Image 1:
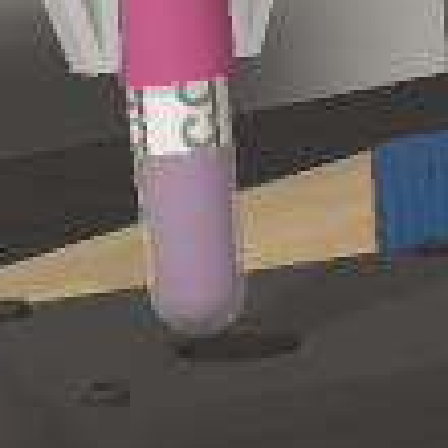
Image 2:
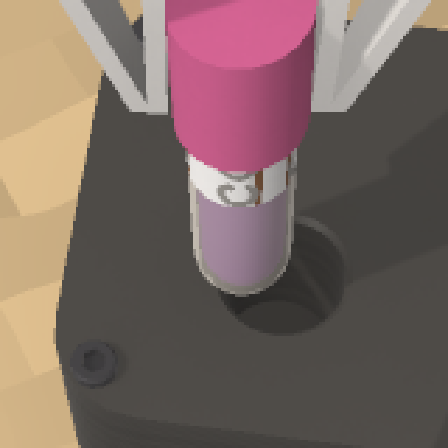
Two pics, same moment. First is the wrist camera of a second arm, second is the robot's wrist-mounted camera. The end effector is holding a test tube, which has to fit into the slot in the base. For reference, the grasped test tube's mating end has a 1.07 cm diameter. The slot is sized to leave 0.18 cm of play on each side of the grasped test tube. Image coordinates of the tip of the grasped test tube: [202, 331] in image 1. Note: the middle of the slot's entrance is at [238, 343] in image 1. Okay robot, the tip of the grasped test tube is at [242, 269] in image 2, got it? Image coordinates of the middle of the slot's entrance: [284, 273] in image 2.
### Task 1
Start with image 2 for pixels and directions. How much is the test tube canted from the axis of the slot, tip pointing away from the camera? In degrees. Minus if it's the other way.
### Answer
0.6
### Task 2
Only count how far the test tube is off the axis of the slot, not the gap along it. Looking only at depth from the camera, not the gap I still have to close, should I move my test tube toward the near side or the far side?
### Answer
Toward the far side.
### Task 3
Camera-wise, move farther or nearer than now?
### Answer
Farther
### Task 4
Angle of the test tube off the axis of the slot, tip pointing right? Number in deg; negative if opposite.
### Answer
1.3
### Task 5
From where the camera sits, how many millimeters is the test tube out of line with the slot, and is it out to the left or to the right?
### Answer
4.7 mm, to the left
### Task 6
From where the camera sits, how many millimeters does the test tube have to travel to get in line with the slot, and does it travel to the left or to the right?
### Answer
4.7 mm, to the right
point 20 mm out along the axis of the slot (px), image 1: [224, 166]
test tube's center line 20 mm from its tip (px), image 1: [183, 153]
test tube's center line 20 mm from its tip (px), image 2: [241, 164]
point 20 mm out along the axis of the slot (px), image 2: [293, 170]
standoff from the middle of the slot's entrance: 2.3 mm
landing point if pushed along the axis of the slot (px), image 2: [242, 280]
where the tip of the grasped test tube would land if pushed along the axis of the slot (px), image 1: [203, 352]
